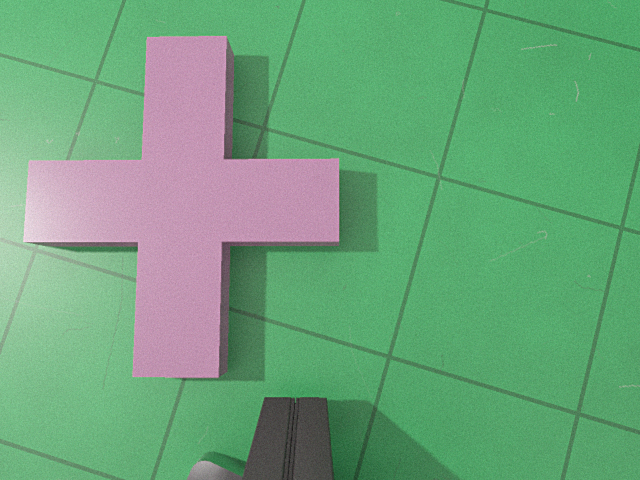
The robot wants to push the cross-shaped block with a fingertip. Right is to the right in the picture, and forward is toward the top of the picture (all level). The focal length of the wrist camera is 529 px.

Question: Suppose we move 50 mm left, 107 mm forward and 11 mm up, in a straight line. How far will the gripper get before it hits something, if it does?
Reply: About 27 mm

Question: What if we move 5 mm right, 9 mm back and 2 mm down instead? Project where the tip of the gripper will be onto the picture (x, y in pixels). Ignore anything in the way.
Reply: [315, 456]

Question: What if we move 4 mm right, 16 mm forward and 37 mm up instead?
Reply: [305, 378]

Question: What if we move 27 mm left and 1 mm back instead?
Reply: [191, 426]
